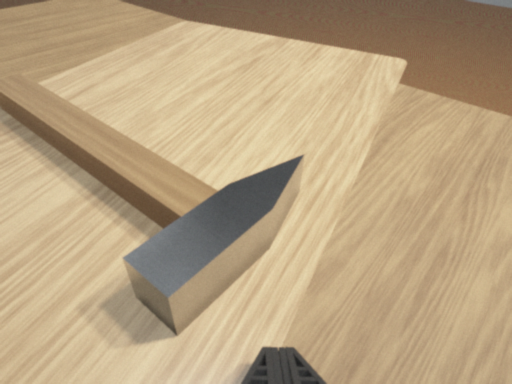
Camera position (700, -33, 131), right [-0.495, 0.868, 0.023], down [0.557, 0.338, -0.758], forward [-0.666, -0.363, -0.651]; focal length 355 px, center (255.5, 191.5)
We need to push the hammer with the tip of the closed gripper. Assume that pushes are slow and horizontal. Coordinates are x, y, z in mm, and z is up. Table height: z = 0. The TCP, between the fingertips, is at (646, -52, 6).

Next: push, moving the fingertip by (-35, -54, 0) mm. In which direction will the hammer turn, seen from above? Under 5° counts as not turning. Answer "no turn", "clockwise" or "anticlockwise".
no turn

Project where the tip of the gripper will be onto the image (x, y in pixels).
(210, 235)

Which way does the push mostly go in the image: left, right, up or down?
up
